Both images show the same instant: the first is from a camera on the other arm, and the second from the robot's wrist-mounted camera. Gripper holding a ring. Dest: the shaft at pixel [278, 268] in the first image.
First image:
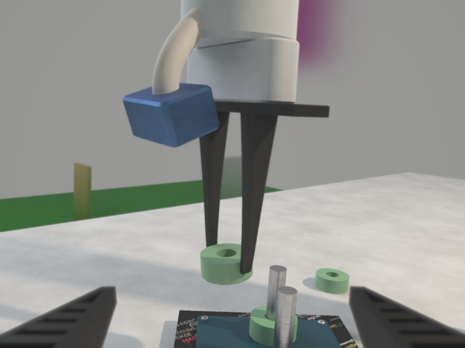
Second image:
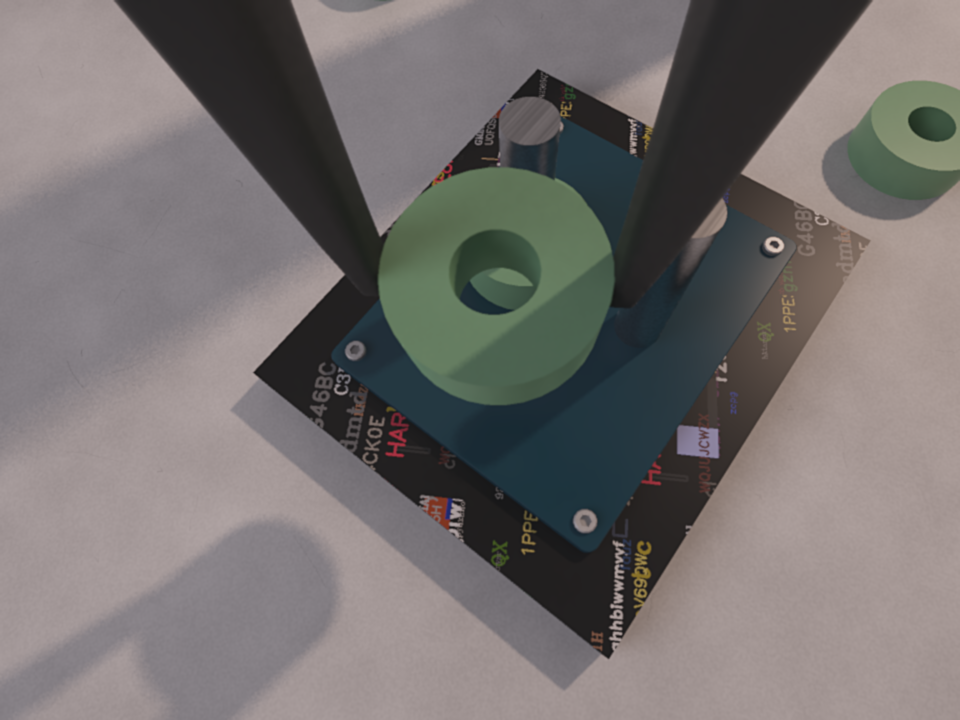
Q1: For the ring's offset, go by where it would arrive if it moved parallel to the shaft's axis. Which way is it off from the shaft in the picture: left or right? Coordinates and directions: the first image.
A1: Left
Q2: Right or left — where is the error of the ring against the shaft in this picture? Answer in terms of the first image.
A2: Left
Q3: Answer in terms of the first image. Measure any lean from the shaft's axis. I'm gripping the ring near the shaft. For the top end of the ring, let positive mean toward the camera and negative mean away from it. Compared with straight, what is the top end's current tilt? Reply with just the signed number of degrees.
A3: 4
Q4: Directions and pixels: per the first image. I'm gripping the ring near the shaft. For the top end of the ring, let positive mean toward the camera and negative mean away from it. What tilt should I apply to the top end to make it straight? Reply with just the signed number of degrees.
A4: -4
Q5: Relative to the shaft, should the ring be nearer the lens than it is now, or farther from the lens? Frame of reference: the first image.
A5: Farther
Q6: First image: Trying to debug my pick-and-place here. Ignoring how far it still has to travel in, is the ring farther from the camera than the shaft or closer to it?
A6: Closer
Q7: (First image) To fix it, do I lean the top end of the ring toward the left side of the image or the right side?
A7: Right side
